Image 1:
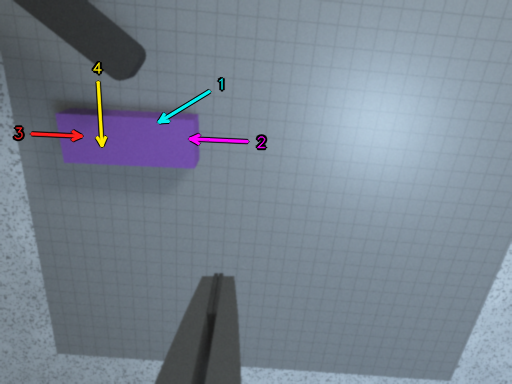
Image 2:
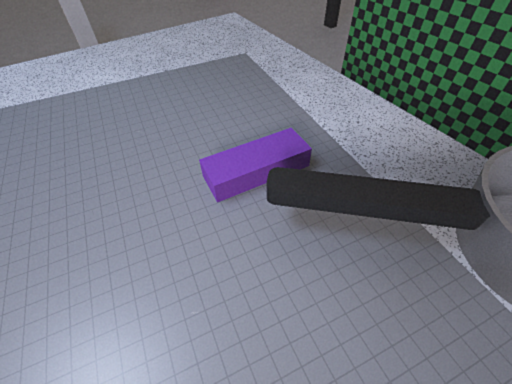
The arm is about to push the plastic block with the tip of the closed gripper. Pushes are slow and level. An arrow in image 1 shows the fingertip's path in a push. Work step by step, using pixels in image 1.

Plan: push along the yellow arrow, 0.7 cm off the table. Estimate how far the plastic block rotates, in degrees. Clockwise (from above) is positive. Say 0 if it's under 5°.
Center of mass: [132, 138]
Path: [98, 82] to [101, 145]
Looking along the push, its line passes 2.3 cm right of the center of mass.
Pushing on the right turns it counterclockwise.
Answer: -34
